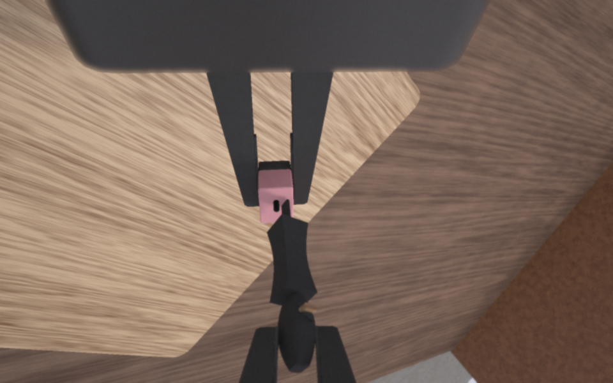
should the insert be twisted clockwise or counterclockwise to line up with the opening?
counterclockwise

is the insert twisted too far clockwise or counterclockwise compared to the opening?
clockwise

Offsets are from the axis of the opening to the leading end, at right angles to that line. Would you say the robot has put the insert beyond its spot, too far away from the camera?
No

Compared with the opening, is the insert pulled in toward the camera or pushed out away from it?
Pulled in

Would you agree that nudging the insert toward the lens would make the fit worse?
Yes

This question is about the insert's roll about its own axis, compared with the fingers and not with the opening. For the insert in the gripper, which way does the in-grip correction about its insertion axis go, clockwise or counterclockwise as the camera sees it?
counterclockwise

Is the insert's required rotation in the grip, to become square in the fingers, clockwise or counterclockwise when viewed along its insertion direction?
Counterclockwise

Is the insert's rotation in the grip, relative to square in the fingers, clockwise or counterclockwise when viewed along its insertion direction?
Clockwise

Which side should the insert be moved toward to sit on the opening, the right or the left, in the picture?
left

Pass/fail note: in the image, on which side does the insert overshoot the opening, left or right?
Right

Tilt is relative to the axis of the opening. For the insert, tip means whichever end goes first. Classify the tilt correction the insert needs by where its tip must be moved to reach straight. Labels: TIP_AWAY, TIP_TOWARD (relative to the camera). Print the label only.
TIP_AWAY
